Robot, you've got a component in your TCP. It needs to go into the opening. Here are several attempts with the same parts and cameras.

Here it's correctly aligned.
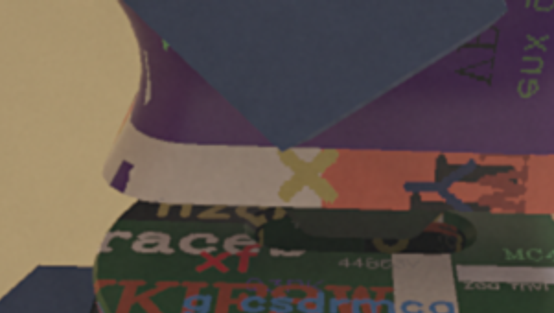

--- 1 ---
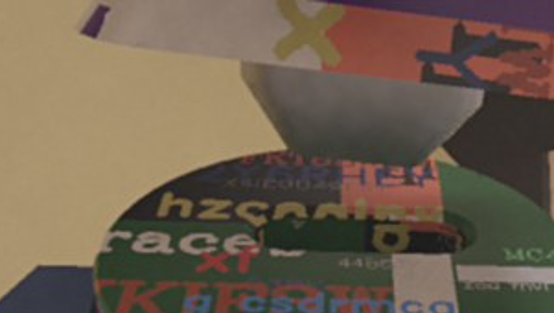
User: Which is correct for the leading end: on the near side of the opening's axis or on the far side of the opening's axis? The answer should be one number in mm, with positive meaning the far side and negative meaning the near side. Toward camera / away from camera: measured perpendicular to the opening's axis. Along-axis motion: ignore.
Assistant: -3

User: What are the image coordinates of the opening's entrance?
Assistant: [361, 228]

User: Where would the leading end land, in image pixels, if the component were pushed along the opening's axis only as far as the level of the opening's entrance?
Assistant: [352, 245]
